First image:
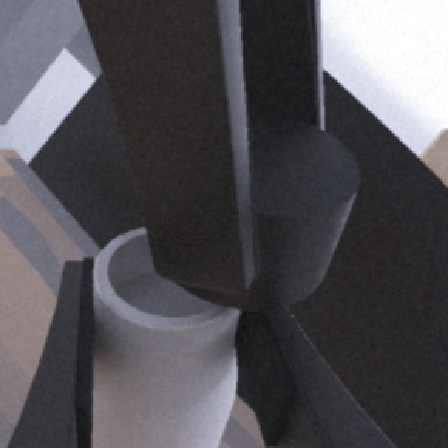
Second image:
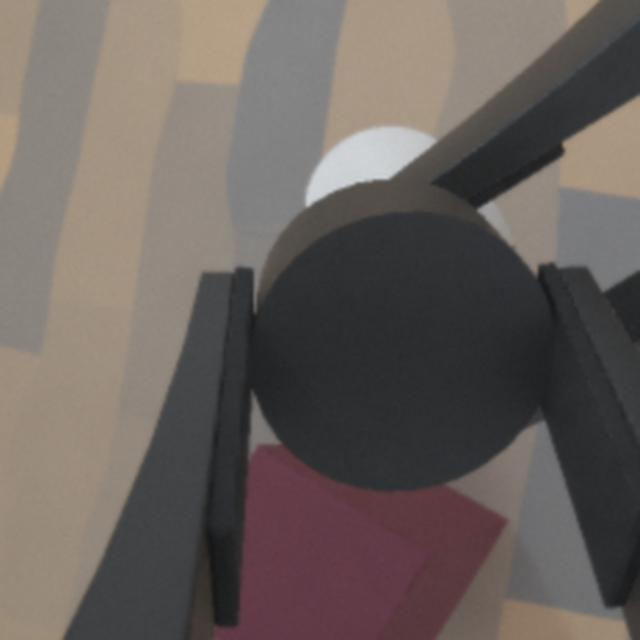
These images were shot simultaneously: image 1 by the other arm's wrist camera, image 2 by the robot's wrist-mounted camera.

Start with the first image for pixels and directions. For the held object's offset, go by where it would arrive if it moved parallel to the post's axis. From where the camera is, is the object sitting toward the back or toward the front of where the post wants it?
back

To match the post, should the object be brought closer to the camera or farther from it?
Closer
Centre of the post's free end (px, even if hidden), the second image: (447, 353)
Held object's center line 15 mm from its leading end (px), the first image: (258, 168)
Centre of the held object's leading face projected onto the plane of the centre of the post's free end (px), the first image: (236, 260)
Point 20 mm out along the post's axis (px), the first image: (180, 168)
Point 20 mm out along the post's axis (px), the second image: (478, 429)
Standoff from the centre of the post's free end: 4 mm
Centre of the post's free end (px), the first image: (170, 270)
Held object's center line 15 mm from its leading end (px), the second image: (401, 349)
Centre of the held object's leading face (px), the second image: (387, 304)
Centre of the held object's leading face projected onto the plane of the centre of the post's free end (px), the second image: (384, 293)

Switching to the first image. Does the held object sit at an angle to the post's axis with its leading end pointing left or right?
Left
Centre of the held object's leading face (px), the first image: (239, 243)
